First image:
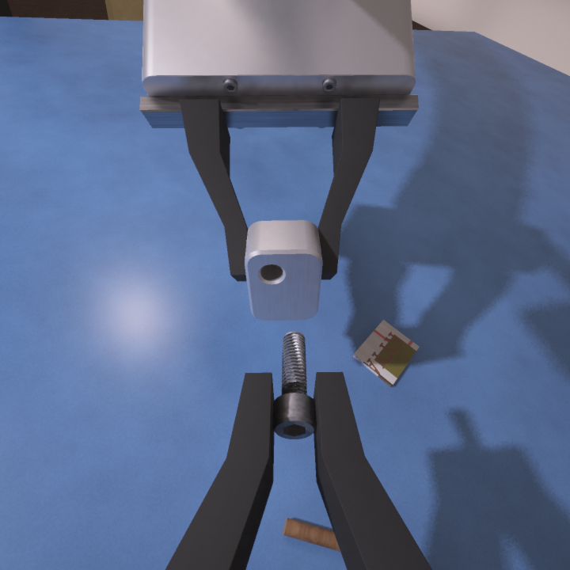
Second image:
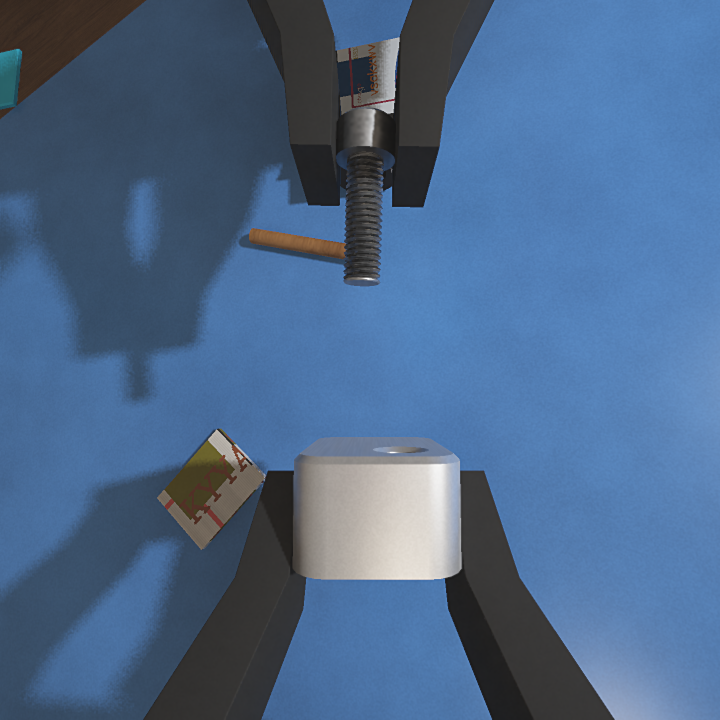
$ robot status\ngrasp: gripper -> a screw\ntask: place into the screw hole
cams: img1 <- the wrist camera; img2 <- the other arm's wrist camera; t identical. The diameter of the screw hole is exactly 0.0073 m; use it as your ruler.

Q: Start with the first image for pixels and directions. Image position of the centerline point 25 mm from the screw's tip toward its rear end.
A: (294, 430)

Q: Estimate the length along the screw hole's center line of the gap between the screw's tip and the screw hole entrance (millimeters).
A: 26.1 mm

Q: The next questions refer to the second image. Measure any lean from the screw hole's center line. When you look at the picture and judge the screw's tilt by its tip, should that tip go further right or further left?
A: The tip should go further right.

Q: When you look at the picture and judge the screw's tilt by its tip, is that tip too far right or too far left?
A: The tip is too far left.

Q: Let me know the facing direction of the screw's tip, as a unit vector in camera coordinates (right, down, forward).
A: [-0.03, 1.00, 0.02]

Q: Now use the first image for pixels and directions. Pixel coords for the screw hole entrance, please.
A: (271, 274)

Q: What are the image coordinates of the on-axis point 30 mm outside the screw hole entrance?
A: (270, 355)

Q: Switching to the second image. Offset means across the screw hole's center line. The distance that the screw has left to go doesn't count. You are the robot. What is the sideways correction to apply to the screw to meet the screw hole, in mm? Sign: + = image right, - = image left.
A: +6.1 mm

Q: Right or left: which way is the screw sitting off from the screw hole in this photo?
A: left

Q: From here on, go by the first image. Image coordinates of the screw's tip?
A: (293, 338)

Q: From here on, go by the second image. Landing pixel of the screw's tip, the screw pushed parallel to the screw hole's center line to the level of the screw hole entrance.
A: (361, 450)

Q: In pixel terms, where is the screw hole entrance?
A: (400, 449)

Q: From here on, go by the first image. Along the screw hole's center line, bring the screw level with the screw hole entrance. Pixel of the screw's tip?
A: (291, 270)

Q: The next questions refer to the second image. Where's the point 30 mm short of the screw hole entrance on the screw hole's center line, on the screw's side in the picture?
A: (399, 262)

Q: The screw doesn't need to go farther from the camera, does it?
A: Yes, it does.

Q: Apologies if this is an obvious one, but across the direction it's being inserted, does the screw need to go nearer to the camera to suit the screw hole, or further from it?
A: further

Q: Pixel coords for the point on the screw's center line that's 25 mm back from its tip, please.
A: (366, 122)

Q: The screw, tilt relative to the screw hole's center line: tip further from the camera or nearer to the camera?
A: further

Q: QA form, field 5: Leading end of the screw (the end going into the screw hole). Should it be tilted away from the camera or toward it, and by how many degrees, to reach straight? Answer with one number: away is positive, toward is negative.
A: -5°

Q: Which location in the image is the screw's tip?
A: (361, 283)

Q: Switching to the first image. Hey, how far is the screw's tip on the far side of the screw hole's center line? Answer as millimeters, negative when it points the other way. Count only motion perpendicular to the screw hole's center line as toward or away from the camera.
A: -1.8

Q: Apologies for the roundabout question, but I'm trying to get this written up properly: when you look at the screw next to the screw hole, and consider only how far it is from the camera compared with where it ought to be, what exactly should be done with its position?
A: Move it farther from the camera

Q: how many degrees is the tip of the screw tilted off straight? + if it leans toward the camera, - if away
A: -5°

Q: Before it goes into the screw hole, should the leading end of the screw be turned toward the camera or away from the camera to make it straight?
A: toward
